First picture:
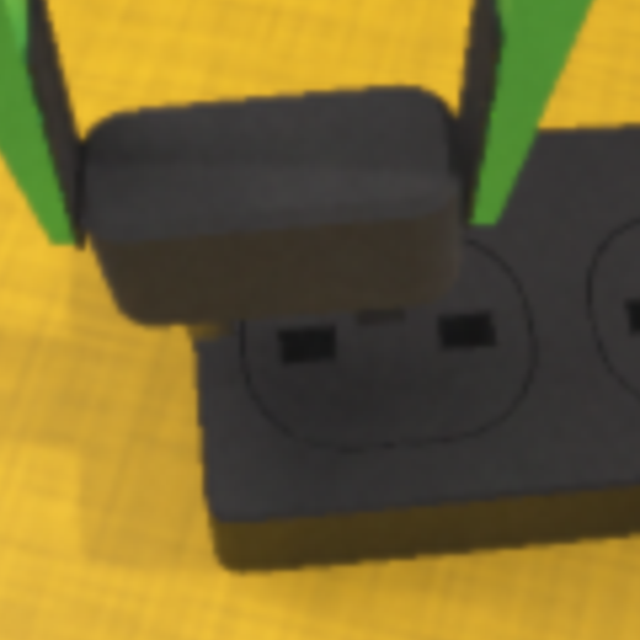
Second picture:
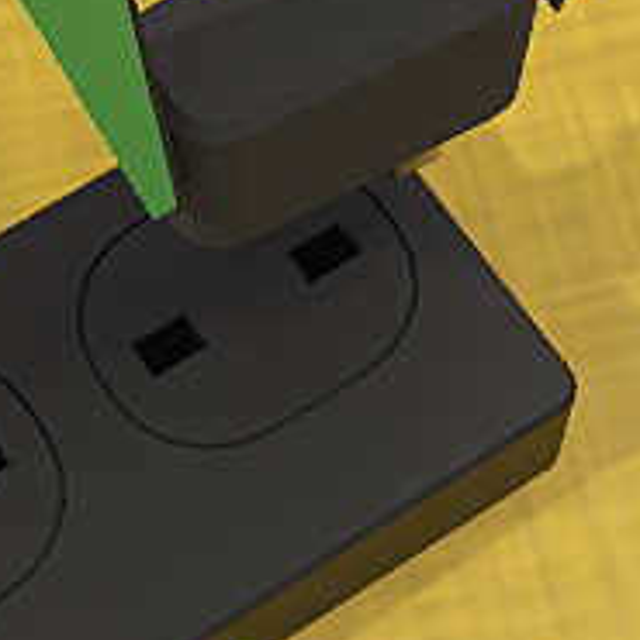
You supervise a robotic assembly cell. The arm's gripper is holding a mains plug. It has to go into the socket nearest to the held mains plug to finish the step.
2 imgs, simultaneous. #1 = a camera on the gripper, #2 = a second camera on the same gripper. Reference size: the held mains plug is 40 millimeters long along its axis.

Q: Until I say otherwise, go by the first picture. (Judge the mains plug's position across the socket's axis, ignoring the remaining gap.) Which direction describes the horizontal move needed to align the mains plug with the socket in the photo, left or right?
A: Right
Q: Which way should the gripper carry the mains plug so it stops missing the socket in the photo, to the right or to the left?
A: It should carry it to the right.
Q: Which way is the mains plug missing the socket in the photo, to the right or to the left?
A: It's missing it to the left.
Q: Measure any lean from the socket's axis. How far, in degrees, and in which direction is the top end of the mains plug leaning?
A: 4° to the left
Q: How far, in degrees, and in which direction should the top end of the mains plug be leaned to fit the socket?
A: 4° to the right
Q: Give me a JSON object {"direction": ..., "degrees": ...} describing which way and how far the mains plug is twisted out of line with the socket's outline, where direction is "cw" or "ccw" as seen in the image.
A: {"direction": "cw", "degrees": 2}
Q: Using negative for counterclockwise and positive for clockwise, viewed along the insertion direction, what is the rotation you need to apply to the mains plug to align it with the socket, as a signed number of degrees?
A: -2°
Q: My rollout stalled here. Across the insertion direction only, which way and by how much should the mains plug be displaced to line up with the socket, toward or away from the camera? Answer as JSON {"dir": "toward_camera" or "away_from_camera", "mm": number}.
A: {"dir": "away_from_camera", "mm": 3}
